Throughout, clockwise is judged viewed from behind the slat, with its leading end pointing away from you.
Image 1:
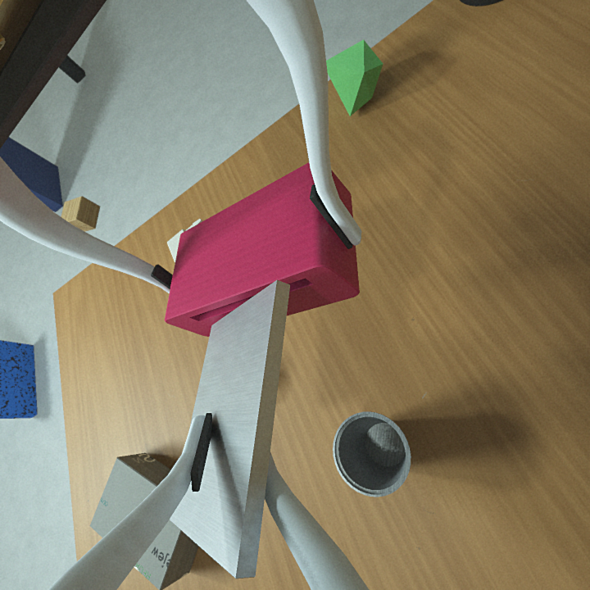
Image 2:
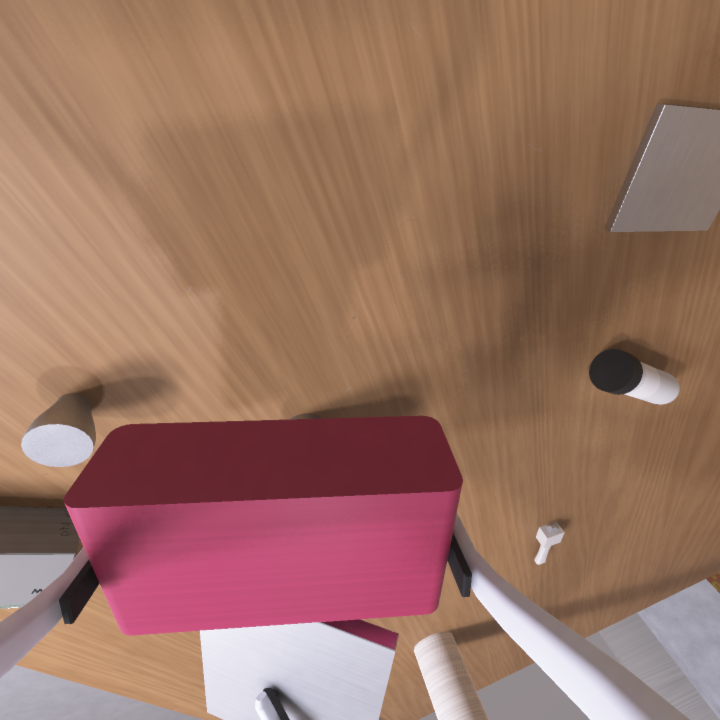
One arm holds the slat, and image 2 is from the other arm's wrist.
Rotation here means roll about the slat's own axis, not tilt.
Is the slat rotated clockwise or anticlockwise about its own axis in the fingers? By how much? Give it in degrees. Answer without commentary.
Clockwise, 27.9°
